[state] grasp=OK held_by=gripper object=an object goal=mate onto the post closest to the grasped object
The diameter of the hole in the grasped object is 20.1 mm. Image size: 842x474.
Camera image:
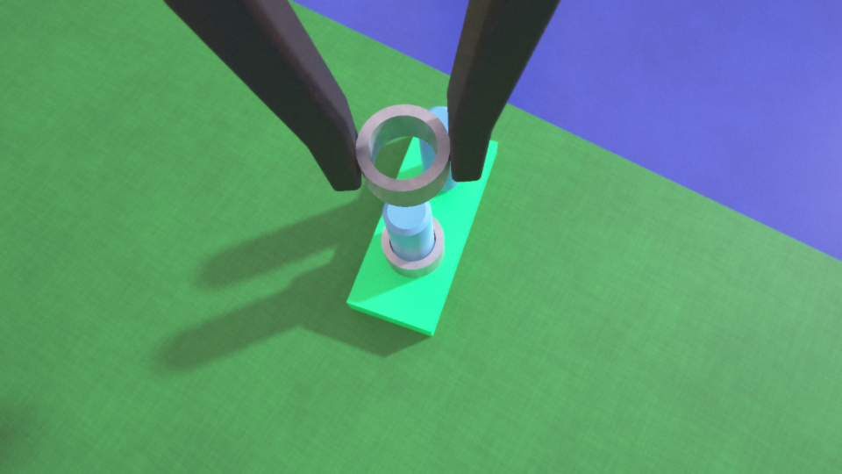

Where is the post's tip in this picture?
(406, 210)

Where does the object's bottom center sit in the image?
(406, 166)

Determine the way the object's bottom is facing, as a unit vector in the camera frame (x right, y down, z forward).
[0.05, 0.28, 0.96]

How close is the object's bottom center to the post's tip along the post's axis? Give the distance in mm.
39.5 mm

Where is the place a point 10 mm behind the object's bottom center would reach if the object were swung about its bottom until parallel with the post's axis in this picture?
(403, 150)

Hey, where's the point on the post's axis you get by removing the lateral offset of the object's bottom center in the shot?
(396, 163)

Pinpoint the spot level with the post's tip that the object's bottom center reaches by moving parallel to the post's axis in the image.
(414, 212)

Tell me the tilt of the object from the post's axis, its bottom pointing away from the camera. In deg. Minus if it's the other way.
4

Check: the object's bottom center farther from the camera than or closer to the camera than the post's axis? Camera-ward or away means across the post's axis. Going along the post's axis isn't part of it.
Closer

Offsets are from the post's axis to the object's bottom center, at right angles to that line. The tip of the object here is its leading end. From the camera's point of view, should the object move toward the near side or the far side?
Toward the far side.

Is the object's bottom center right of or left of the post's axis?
Right

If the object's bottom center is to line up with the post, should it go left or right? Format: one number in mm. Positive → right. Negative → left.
-2.8

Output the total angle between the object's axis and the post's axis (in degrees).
4
